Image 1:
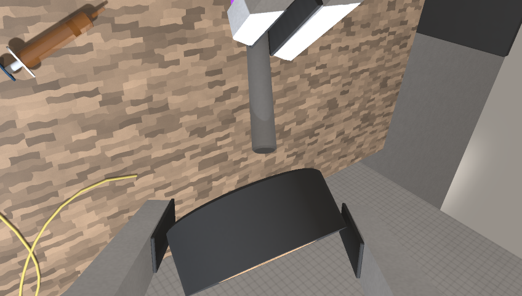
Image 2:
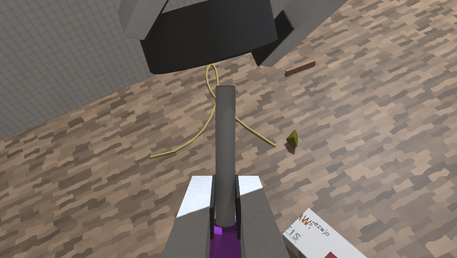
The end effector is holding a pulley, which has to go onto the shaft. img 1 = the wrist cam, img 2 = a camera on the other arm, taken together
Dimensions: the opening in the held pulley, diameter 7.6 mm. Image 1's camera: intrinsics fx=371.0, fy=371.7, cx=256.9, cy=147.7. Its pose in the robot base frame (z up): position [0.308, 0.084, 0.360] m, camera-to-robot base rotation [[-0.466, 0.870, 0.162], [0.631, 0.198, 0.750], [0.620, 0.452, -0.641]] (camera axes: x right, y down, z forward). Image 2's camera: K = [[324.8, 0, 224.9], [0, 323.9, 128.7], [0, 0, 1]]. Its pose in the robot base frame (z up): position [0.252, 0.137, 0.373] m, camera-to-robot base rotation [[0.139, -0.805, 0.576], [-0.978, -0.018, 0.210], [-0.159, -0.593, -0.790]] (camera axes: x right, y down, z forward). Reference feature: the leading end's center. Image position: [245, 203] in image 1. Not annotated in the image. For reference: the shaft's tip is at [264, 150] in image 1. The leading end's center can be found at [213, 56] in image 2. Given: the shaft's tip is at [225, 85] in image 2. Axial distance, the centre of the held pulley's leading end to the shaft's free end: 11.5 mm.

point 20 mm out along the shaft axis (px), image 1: [269, 227]
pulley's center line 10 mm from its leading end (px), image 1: [258, 236]
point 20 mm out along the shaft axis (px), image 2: [225, 23]
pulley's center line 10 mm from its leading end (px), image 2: [206, 29]
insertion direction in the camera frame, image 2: [0.00, 1.00, 0.09]
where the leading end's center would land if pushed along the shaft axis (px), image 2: [213, 87]
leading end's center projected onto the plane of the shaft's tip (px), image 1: [243, 166]

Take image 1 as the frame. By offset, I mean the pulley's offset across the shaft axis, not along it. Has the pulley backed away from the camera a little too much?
Yes

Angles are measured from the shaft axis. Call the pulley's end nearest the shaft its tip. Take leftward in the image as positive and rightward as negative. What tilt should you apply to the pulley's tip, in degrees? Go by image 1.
-19.1°

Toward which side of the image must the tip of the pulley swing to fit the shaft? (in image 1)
Right

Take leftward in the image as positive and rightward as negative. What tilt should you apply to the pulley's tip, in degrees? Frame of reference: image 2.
14.5°

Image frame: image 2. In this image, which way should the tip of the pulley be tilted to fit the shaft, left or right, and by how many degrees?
Left, 14.5 degrees
